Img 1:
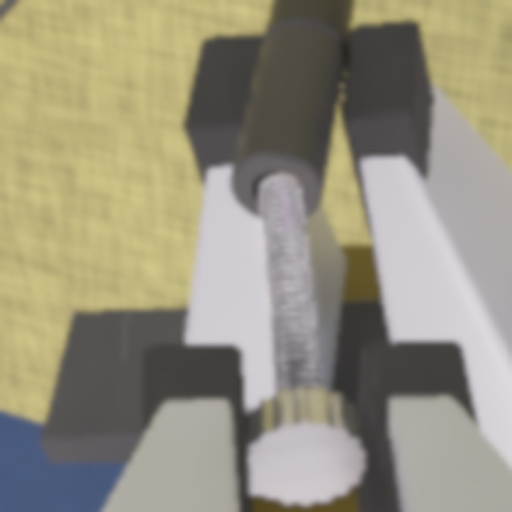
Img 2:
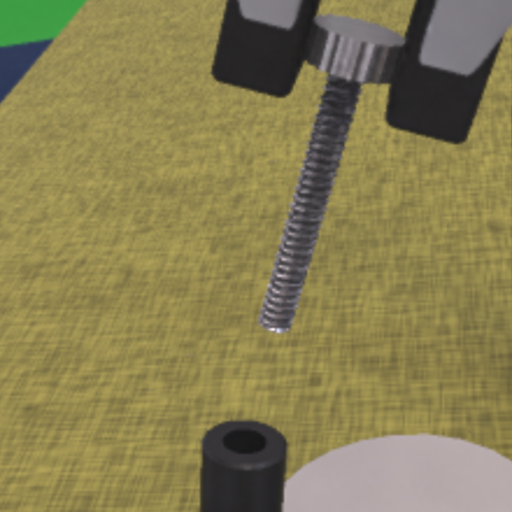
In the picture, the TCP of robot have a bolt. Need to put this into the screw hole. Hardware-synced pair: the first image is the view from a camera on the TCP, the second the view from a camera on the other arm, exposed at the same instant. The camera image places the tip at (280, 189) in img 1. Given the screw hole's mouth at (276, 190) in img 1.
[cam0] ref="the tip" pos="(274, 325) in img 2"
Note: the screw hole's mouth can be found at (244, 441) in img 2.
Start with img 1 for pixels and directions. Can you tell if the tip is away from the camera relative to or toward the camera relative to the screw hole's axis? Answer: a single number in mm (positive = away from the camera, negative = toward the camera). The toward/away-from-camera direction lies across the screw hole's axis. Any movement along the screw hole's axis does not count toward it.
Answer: -9.5
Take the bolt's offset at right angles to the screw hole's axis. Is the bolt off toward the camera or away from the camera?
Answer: toward the camera
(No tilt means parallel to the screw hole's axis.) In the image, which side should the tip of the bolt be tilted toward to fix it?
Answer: Right
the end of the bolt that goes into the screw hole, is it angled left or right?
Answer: left
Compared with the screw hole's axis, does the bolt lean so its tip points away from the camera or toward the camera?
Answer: Away
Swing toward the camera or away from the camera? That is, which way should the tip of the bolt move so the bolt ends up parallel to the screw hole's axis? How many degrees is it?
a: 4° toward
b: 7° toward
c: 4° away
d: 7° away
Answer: a
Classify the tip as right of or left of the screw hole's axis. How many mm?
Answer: Right, 0.3 mm
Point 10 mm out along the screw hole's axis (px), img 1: (262, 258)
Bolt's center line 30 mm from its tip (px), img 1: (302, 429)
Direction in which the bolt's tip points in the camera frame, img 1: [0.00, -0.62, 0.78]
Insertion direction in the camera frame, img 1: [0.19, -0.64, 0.74]
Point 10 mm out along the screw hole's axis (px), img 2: (248, 364)
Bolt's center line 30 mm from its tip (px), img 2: (349, 66)
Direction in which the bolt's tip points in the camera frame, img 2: [-0.19, 0.82, 0.54]
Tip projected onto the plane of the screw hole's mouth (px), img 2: (269, 399)
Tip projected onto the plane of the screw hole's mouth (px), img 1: (293, 121)
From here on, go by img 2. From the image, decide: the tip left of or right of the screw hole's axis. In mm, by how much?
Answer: Right, 2.5 mm
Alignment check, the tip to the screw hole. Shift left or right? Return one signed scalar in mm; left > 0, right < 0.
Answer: 2.5
